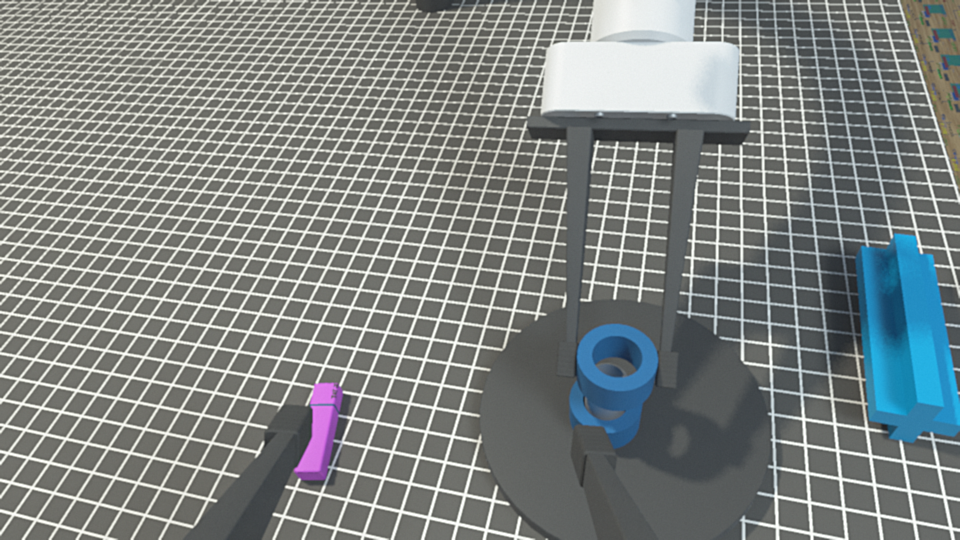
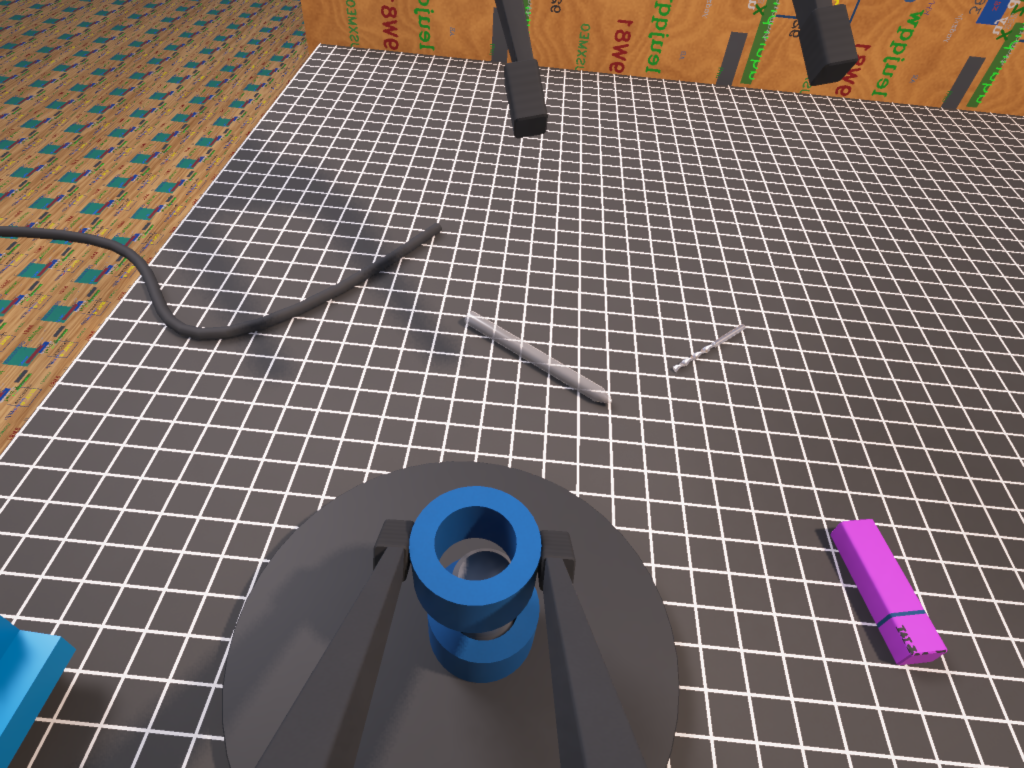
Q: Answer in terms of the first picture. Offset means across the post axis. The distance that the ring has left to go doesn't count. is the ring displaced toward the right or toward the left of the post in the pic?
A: toward the right

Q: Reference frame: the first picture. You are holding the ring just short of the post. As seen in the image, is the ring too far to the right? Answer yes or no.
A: Yes
